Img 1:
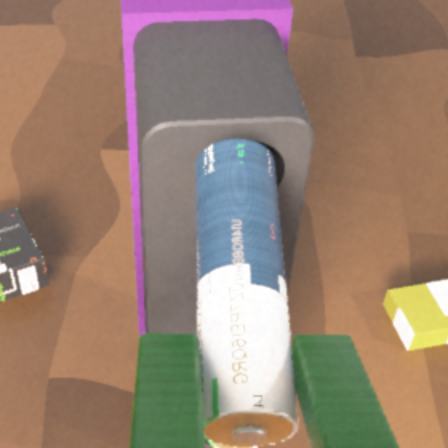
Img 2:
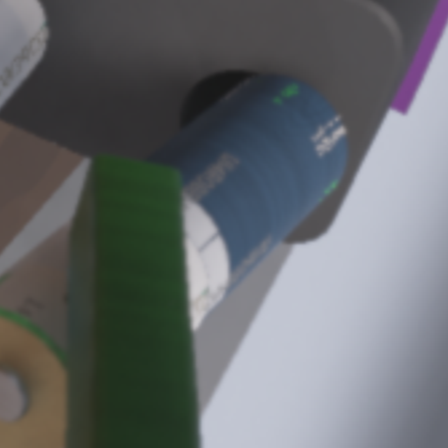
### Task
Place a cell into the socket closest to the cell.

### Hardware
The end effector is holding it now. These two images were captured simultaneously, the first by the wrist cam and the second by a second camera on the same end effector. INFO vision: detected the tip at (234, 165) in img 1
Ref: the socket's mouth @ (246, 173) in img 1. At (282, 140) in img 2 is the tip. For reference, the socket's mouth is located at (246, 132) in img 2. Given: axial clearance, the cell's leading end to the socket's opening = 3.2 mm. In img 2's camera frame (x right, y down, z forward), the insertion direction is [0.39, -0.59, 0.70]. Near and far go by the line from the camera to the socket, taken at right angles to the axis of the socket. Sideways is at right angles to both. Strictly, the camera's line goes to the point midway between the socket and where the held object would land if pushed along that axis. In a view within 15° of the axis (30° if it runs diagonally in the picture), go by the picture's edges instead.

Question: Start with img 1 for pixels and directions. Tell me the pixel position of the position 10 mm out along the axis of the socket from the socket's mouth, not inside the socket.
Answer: (252, 200)

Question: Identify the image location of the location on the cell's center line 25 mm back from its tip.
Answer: (239, 253)

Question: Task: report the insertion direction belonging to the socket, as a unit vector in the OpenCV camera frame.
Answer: [-0.10, -0.73, 0.68]

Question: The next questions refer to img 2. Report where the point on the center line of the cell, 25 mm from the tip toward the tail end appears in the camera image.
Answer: (193, 220)

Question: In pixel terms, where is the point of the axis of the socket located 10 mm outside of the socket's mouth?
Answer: (222, 172)

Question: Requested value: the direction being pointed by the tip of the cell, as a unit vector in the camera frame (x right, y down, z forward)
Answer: [0.51, -0.46, 0.73]

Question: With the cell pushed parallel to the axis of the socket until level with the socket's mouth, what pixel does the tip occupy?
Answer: (289, 127)

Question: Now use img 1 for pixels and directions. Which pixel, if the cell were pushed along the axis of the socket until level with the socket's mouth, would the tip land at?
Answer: (232, 156)

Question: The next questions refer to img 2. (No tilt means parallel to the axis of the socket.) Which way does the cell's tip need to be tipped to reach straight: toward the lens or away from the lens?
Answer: Toward the lens, by 3°.

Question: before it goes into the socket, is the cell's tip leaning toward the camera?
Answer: no

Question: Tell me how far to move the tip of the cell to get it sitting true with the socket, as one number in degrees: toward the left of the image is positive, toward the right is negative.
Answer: 10°

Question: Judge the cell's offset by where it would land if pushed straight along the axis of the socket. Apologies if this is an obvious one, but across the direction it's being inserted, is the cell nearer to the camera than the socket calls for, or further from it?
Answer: nearer

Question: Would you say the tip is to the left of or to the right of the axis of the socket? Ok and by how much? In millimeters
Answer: 4.6 mm right

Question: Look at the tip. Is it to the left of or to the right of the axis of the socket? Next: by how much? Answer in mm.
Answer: 4.6 mm right
